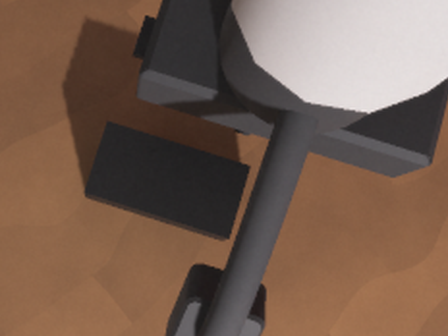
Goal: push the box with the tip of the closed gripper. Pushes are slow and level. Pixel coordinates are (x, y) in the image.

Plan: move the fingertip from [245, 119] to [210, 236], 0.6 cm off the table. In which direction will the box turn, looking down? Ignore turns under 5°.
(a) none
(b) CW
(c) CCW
b
